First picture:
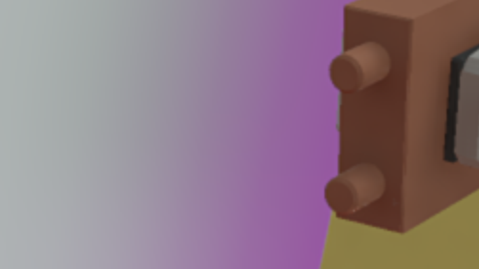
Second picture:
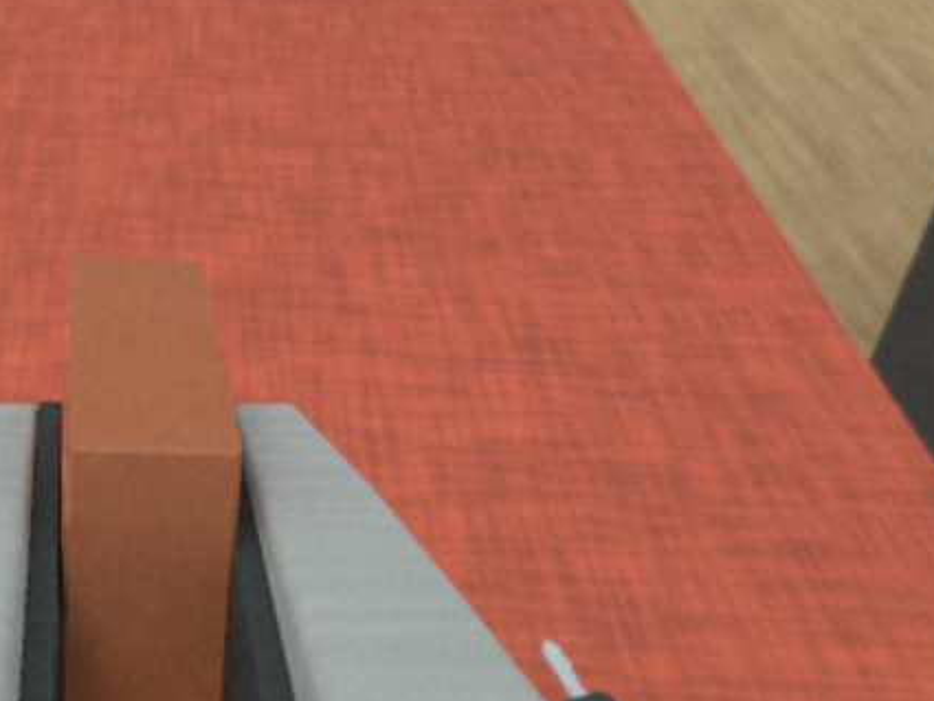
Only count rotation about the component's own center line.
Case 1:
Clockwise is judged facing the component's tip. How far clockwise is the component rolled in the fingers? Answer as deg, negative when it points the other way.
-2

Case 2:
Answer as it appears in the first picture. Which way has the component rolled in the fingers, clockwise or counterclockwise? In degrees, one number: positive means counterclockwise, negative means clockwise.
2
